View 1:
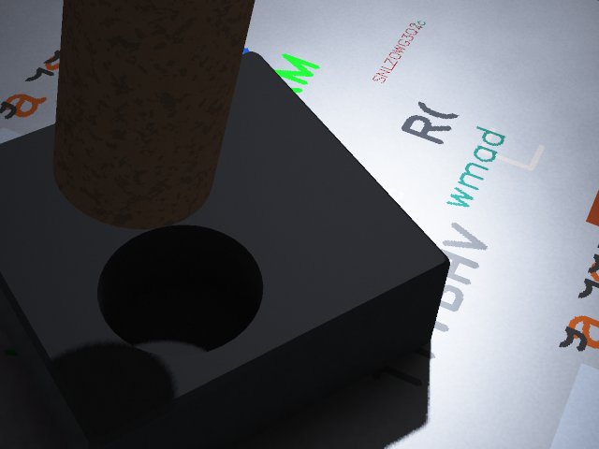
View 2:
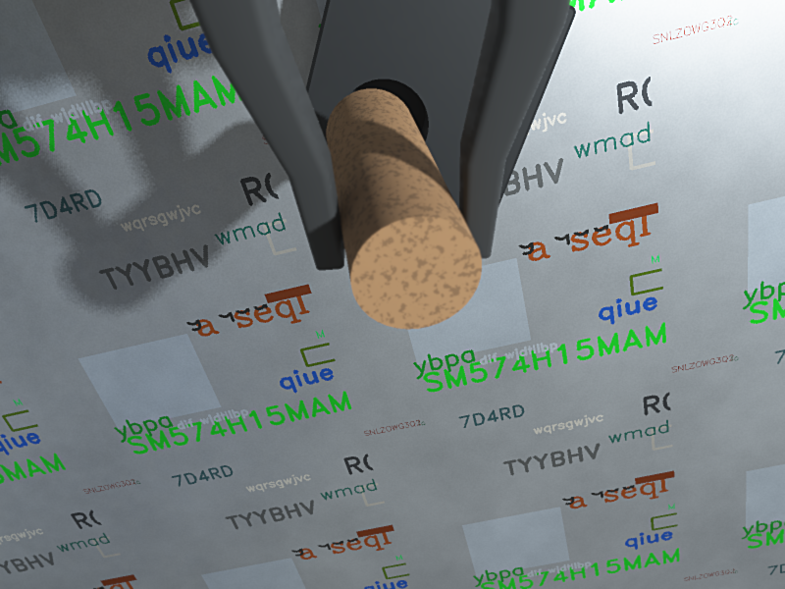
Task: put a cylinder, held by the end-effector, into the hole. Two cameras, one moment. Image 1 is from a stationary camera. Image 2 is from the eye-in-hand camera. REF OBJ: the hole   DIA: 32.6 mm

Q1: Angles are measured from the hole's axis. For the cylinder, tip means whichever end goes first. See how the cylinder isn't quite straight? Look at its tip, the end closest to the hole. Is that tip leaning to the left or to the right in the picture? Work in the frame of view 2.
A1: Left

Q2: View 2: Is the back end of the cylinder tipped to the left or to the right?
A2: right

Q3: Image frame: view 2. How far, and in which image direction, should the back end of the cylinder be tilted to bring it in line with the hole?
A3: 7° to the left

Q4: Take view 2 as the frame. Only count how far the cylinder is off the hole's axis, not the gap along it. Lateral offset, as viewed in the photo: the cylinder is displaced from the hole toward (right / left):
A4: Left

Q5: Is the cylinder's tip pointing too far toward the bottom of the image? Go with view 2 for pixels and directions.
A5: No

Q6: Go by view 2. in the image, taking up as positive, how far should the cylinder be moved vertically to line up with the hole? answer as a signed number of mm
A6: -5.4 mm

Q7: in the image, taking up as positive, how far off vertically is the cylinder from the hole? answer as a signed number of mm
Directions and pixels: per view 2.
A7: +5.4 mm
